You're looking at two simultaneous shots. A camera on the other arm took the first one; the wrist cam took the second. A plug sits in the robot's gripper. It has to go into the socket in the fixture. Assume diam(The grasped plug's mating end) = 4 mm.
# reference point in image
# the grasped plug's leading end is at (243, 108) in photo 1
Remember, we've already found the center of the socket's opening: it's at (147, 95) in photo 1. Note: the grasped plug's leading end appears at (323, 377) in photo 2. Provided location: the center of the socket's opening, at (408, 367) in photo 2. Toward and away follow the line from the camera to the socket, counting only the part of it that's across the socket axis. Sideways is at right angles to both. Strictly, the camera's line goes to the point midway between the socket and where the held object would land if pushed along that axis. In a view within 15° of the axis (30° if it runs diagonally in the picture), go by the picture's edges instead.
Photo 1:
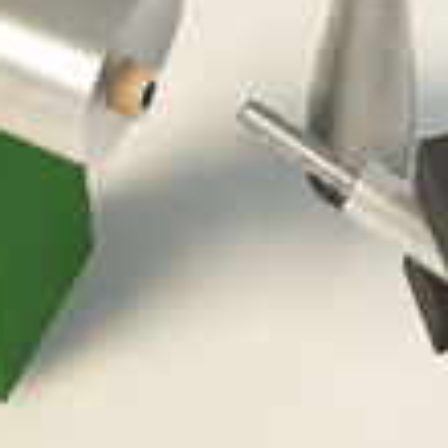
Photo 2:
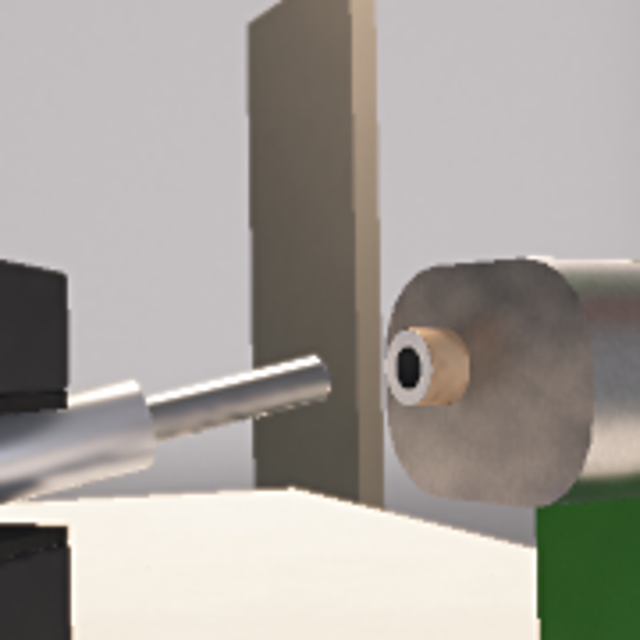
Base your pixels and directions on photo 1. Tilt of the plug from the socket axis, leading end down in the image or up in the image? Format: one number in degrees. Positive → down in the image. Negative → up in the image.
-11.3

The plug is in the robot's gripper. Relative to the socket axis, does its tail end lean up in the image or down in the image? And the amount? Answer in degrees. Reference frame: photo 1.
down, 11.3°

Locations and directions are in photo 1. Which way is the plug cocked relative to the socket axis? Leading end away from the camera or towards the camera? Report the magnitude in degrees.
towards, 6.2°

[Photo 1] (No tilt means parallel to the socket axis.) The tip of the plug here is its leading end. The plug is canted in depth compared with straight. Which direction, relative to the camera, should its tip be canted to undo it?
Away from the camera

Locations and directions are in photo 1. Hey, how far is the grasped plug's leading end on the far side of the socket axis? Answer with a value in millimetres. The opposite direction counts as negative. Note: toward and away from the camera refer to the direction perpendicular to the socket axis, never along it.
3
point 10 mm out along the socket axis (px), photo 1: (213, 122)
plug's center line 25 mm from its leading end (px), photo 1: (401, 215)
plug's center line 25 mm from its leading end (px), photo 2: (58, 443)
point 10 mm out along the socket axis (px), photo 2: (321, 370)
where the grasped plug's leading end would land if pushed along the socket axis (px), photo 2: (434, 374)
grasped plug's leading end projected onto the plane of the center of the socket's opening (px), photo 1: (161, 74)
